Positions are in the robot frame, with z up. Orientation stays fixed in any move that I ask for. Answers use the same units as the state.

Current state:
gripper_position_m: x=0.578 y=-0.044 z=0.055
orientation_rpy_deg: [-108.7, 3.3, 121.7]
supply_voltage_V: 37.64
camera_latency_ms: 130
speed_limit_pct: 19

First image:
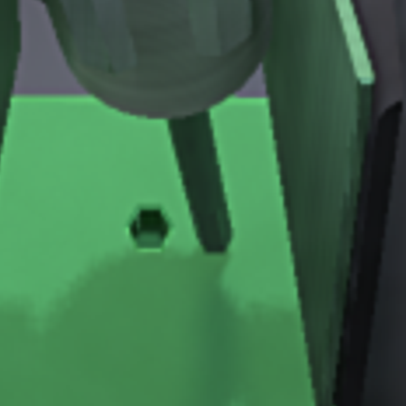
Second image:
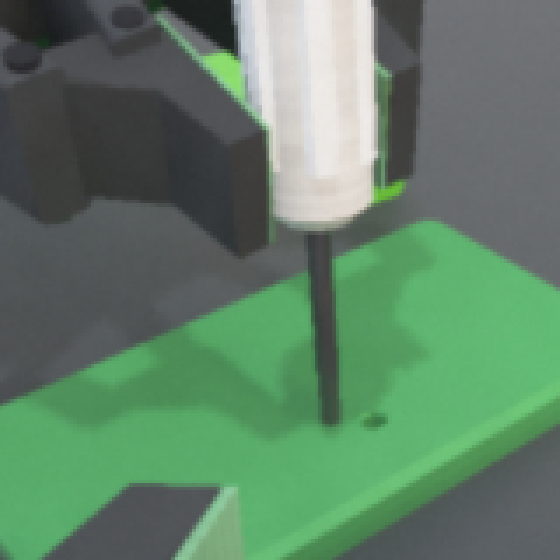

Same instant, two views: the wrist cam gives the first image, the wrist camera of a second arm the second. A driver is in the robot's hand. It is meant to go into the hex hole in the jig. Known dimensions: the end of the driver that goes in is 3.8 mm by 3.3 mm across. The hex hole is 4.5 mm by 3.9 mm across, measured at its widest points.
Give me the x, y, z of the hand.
x=0.578 y=-0.044 z=0.055

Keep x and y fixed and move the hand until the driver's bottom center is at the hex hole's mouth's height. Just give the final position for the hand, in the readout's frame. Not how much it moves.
x=0.578 y=-0.044 z=0.053

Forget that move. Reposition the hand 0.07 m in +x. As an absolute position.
x=0.648 y=-0.044 z=0.055
